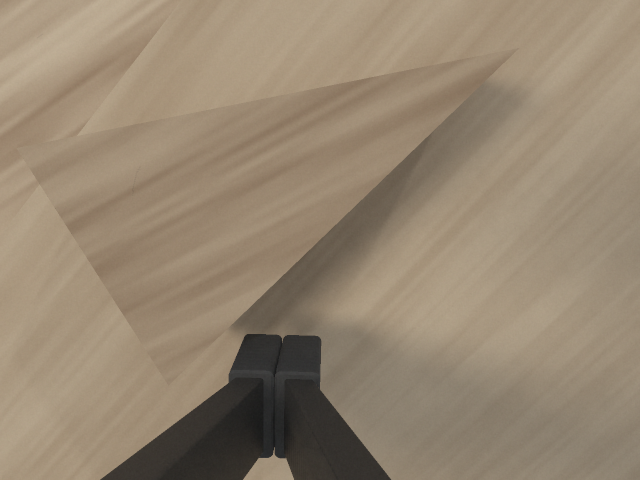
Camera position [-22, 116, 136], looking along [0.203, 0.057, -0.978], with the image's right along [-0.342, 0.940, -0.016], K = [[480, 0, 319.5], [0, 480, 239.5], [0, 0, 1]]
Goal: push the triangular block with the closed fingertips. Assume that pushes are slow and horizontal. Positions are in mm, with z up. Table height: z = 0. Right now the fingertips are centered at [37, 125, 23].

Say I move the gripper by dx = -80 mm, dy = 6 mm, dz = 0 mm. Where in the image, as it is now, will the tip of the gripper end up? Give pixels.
[425, 71]

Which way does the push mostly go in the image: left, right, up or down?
up

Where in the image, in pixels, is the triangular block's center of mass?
[243, 192]

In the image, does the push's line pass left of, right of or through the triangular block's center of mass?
Right of it

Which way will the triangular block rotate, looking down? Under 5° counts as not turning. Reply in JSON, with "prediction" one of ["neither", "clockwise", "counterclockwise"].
{"prediction": "counterclockwise"}

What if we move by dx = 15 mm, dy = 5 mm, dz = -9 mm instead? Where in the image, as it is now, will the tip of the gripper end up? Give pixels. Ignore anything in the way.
[284, 408]
